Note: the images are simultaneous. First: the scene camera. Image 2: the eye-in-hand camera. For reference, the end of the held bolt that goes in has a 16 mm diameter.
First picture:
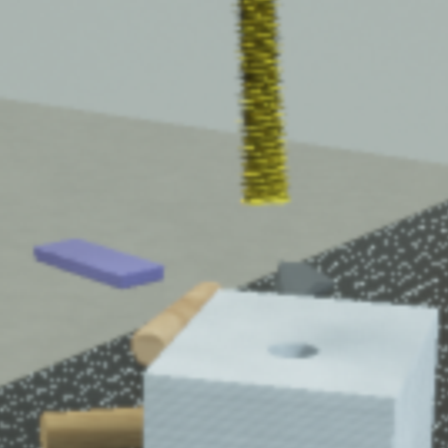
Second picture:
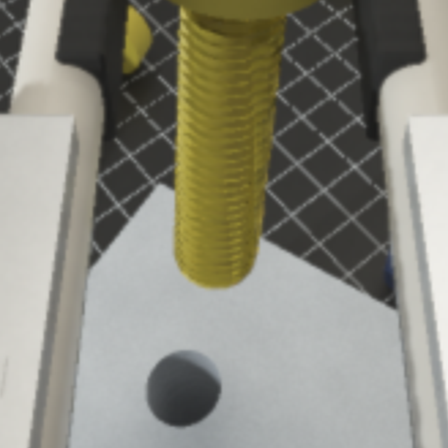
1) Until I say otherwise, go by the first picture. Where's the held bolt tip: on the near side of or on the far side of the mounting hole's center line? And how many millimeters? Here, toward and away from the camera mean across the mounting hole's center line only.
9 mm to the far side
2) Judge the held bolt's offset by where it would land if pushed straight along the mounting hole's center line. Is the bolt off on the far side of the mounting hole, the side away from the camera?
Yes
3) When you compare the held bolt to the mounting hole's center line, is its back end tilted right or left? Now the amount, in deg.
4° left
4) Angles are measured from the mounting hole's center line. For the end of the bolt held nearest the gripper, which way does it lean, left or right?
left
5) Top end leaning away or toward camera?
away
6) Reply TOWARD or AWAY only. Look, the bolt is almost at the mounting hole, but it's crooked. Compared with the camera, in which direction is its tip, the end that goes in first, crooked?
TOWARD
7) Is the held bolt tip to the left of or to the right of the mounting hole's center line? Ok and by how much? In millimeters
10 mm left
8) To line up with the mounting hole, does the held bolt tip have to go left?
no
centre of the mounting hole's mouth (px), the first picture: (293, 350)
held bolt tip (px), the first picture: (265, 202)
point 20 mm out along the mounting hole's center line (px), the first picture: (295, 288)
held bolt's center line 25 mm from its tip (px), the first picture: (262, 121)
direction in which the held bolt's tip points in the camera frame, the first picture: [0.05, 0.99, 0.16]
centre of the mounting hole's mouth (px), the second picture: (183, 387)
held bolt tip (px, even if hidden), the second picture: (215, 252)
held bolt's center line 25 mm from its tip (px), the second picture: (221, 175)
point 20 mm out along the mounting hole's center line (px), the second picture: (169, 344)
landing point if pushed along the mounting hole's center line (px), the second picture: (241, 358)
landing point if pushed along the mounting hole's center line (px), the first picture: (261, 340)
